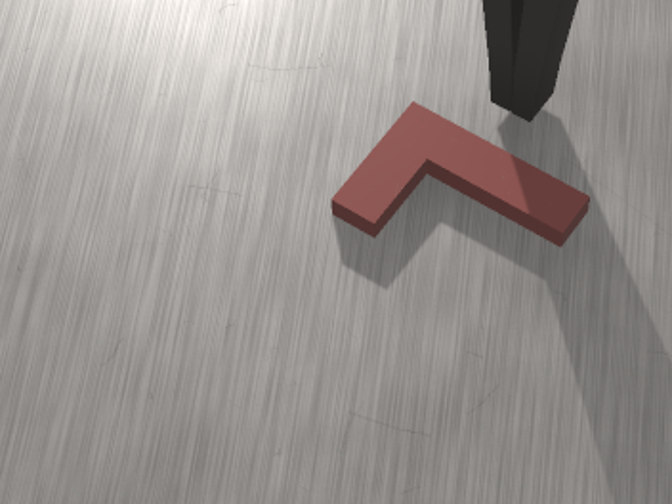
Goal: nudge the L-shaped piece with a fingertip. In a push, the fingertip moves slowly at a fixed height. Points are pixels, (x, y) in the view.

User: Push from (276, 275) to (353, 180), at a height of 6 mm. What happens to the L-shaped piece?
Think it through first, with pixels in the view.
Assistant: In the view, it goes mostly up.
The center of mass is at (453, 177).
The push's line passes left of the center of mass.
Pushing up, left of the center of mass, turns it clockwise.
Answer: It slides, and turns clockwise by about 15° (seen from above).
